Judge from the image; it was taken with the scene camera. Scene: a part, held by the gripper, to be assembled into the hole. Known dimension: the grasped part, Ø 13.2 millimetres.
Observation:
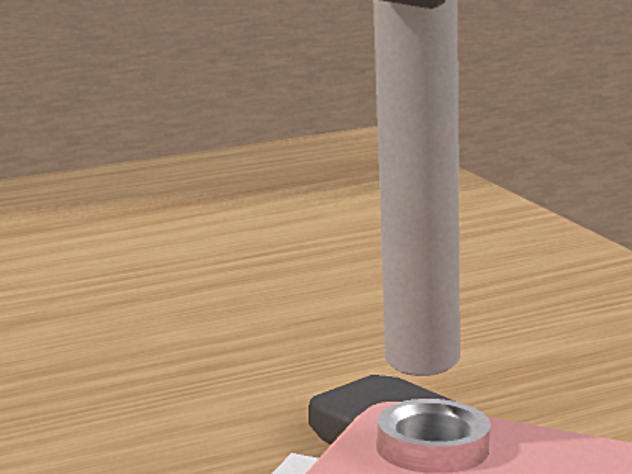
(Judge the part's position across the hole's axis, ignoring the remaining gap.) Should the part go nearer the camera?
Yes
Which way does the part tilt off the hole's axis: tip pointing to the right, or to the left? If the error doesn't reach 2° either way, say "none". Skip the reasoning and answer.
right
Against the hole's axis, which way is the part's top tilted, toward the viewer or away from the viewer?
toward
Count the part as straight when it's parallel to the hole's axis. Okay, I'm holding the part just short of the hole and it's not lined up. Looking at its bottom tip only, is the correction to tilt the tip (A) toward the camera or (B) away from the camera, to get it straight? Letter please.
A
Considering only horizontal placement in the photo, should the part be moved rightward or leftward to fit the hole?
It should be moved rightward.
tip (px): (422,360)
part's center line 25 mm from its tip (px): (420,228)
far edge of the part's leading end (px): (423,345)
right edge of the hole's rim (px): (472,423)
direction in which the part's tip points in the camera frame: [0.01, 0.84, 0.54]
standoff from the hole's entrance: 0.95 cm
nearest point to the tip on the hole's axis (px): (436,371)
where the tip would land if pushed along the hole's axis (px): (420,410)
